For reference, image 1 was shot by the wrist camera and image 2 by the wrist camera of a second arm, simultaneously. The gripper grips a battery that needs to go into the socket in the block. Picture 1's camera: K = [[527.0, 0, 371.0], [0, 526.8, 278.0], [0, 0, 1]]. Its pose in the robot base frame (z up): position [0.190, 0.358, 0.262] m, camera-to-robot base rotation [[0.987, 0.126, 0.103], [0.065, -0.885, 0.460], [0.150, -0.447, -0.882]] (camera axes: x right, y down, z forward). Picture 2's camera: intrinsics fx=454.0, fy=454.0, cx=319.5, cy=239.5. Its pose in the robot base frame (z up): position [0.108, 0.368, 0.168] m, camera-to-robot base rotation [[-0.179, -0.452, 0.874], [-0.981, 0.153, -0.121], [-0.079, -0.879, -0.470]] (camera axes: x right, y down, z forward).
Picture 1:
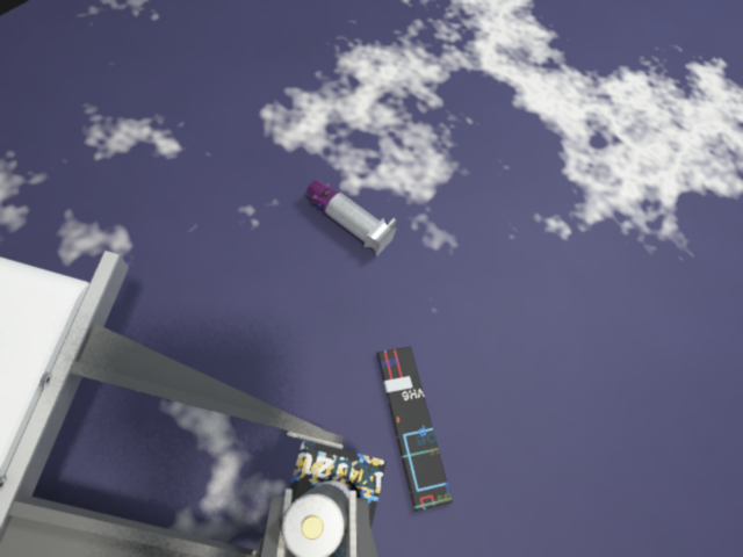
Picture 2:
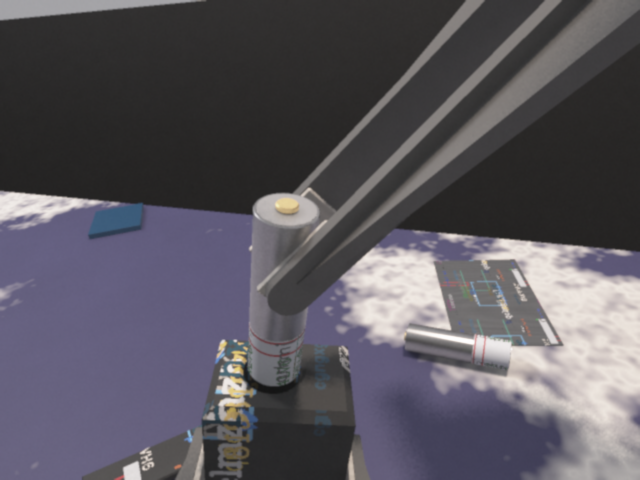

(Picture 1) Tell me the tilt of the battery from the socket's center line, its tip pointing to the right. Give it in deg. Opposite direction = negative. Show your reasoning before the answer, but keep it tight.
Tip at [330, 504]
50 mm back along its center line: [313, 527]
If it were straight, that would be at [332, 527]
The difference has a component of 19.8 px to the left
At about 4.41 px/mm, that's 19.8 / 4.41 = 4.5 mm
Its back end leans asin(4.5 / 50) = 5° that way, so its tip points to the right
Answer: +5
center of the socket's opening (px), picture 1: [336, 504]
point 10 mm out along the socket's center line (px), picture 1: [337, 507]
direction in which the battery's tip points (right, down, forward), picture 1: [0.00, 0.31, 0.95]
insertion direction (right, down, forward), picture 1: [-0.09, 0.30, 0.95]
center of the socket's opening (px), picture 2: [273, 368]
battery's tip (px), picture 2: [274, 365]
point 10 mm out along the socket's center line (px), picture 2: [274, 341]
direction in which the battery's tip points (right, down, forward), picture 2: [-0.11, 0.82, 0.56]
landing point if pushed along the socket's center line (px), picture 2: [273, 373]
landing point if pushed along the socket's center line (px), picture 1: [330, 503]
